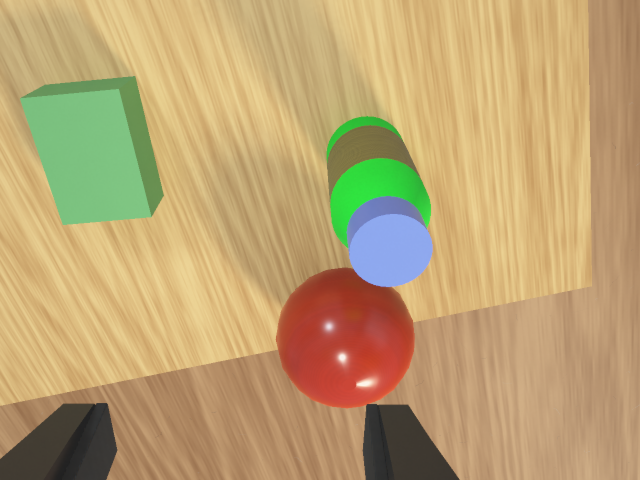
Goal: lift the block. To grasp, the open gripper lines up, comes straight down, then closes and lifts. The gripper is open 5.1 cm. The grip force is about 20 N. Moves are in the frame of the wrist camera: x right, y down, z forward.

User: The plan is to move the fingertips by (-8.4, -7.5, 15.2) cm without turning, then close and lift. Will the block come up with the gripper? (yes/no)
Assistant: yes
